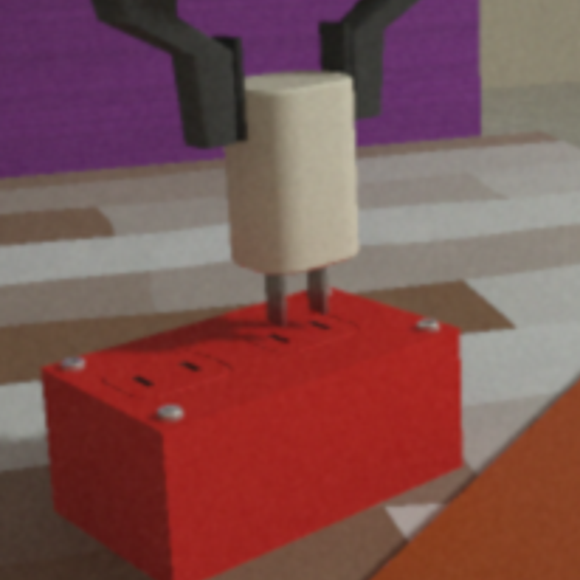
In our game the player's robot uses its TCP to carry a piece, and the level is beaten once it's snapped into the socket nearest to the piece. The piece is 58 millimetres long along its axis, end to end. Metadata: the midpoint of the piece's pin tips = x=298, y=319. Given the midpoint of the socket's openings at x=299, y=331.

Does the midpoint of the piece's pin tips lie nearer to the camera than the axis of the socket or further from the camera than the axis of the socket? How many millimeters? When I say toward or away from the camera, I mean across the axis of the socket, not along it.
further, 0.7 mm
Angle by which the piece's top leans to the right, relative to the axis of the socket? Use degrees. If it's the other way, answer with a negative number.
0
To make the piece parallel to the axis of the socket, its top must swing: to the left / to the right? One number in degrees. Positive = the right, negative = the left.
0
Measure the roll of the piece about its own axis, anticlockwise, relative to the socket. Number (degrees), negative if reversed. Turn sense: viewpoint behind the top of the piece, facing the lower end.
-1
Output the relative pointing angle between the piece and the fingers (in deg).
0 deg
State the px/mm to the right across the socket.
4.1
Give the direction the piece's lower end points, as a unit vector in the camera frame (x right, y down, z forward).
[0.05, 0.97, 0.23]
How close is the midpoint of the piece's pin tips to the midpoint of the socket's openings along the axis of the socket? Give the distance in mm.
3.0 mm
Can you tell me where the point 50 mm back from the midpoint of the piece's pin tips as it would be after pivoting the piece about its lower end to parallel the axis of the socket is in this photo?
x=288, y=116
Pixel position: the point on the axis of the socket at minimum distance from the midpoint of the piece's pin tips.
x=298, y=320
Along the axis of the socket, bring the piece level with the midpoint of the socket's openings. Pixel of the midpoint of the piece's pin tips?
x=298, y=330
